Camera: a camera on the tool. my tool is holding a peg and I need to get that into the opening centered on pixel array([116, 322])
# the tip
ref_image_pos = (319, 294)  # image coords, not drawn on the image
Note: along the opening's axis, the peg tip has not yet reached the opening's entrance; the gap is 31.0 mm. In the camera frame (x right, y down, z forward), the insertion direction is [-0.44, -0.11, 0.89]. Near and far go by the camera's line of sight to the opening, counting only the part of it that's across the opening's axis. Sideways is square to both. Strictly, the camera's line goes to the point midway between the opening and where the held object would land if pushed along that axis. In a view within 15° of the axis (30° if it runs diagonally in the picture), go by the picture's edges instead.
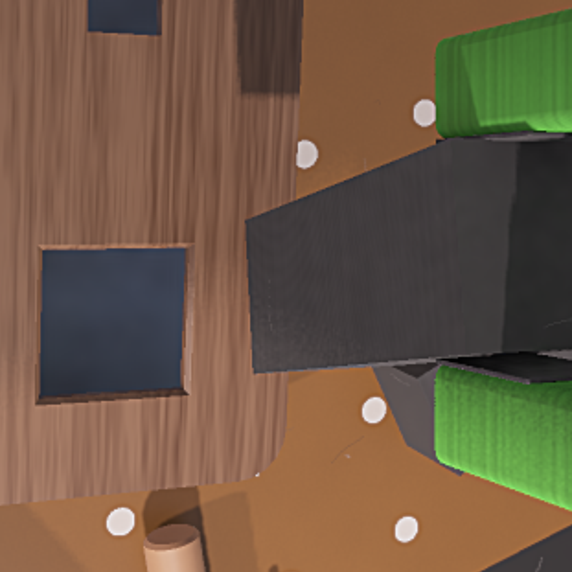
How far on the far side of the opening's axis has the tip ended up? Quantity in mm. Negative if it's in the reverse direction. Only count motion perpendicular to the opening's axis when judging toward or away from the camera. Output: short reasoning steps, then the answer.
Tip at (319, 294), opening at (116, 322)
Gap along the axis ≈ 31.0 mm
Pushed straight in, it lands at (256, 268)
Its miss has a component of 96.0 px away from the camera
Scale that way ≈ 4.92 px/mm
Offset = 96.0 / 4.92 = 19.5 mm
Final answer: 19.5
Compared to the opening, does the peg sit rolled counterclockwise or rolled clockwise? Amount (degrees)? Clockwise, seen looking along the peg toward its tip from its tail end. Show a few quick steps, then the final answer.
Across its tip, its midline runs from (315, 219) to (324, 369)
Matched to the opening, that would run from (315, 219) to (324, 369)
So it's rolled about 0°
Final answer: 0 degrees
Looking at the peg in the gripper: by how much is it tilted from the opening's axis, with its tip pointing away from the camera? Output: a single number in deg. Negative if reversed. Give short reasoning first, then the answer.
Tip at (319, 294)
50 mm back along its center line: (458, 263)
If it were straight, that would be at (461, 353)
The difference has a component of 38.4 px toward the camera
At about 6.11 px/mm, that's 38.4 / 6.11 = 6.3 mm
Its tail end leans asin(6.3 / 50) = 7° that way, so its tip points away from the camera
Final answer: 7
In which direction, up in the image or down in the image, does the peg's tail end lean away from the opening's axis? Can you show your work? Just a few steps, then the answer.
Tip at (319, 294)
50 mm back along its center line: (458, 263)
If it were straight, that would be at (461, 353)
The difference has a component of 76.1 px up in the image
At about 7.09 px/mm, that's 76.1 / 7.09 = 10.7 mm
Its tail end leans asin(10.7 / 50) = 12° that way, so its tip points down in the image
Final answer: up
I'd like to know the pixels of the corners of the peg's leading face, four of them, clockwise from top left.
(244, 220), (382, 219), (391, 365), (252, 374)
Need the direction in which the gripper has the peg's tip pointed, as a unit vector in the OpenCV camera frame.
[-0.43, 0.15, 0.89]
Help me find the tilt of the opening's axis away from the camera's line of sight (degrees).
19
